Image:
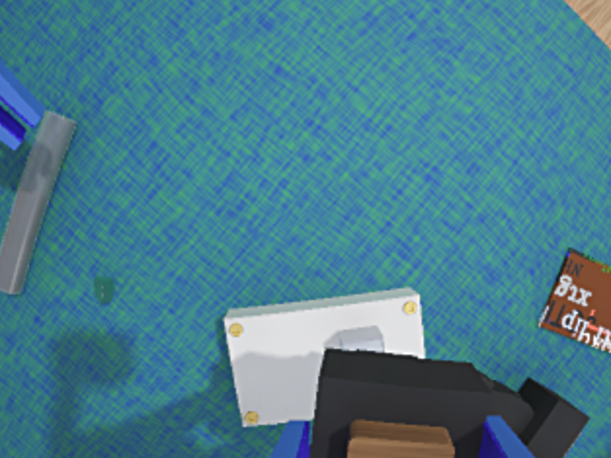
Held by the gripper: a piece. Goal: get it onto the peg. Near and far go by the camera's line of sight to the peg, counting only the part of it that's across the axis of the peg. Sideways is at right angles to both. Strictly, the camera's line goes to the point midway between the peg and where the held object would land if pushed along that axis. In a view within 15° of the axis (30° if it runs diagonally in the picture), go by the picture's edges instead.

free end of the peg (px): (363, 348)
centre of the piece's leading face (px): (384, 370)
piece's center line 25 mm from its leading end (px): (387, 393)
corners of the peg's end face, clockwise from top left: (345, 344), (381, 339), (382, 352), (346, 357)
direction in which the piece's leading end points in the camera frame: [0.00, 0.00, 1.00]
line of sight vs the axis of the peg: 19°
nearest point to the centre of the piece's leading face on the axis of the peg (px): (372, 368)
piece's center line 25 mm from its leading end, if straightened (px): (396, 393)
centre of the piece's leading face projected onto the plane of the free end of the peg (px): (374, 350)
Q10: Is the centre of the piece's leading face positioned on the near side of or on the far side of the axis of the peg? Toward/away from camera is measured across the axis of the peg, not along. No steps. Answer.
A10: far side
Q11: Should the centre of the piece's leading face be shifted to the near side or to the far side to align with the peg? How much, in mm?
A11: 2.7 mm to the near side
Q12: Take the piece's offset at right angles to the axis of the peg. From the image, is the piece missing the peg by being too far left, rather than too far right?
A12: No
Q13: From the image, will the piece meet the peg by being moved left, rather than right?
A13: Yes
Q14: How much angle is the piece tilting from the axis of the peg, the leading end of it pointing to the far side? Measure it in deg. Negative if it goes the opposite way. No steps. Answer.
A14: 3
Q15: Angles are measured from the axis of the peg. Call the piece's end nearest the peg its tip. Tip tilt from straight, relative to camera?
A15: 3° away from the camera.
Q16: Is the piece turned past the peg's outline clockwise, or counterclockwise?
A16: clockwise
